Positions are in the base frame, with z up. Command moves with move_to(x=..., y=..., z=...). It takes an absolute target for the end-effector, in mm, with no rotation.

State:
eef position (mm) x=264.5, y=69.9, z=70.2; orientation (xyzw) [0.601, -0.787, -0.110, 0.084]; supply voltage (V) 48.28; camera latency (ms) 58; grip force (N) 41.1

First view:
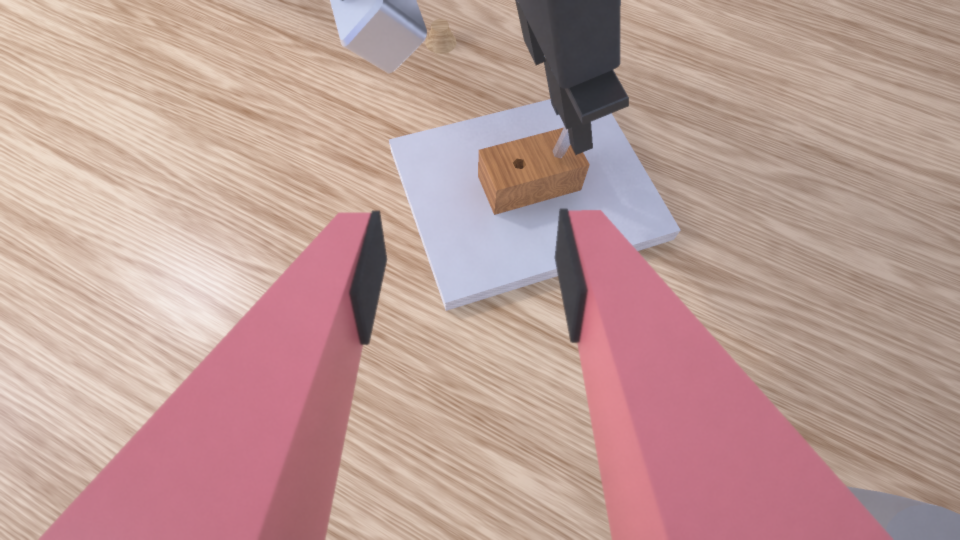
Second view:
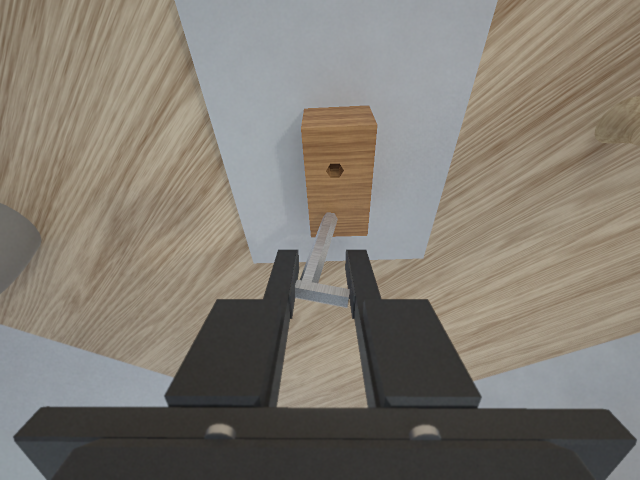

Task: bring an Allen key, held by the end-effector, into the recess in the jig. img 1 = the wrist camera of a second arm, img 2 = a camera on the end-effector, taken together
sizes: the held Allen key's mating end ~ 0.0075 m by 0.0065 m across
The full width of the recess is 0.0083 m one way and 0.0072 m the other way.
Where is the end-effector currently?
x=264.5, y=69.9, z=70.2
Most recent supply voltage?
48.28 V
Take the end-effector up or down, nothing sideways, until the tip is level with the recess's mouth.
move_to(x=264.5, y=69.9, z=66.3)
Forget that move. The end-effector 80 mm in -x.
move_to(x=184.5, y=69.9, z=70.2)
